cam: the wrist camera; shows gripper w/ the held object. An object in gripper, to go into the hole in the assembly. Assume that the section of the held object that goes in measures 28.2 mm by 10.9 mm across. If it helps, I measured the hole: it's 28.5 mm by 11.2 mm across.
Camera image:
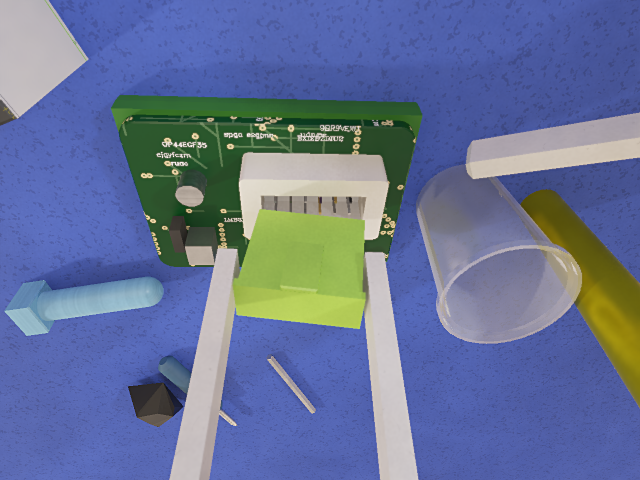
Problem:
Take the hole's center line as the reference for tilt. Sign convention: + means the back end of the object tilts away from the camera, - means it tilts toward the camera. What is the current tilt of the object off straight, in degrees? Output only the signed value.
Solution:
-2

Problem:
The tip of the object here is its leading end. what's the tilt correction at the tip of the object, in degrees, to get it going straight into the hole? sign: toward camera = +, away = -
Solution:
+2°

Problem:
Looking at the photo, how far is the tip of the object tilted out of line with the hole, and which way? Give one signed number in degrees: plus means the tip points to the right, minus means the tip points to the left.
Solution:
8°

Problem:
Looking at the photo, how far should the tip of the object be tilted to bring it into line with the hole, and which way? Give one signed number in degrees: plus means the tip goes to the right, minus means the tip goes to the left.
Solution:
-8°

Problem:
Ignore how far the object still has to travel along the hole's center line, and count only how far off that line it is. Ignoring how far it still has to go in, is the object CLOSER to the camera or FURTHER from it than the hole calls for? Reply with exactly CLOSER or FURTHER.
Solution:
FURTHER

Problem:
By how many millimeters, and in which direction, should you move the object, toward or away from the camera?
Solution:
2 mm toward the camera

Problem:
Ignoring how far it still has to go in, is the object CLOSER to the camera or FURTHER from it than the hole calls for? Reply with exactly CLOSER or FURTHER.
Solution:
FURTHER

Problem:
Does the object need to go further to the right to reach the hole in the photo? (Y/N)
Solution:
Y
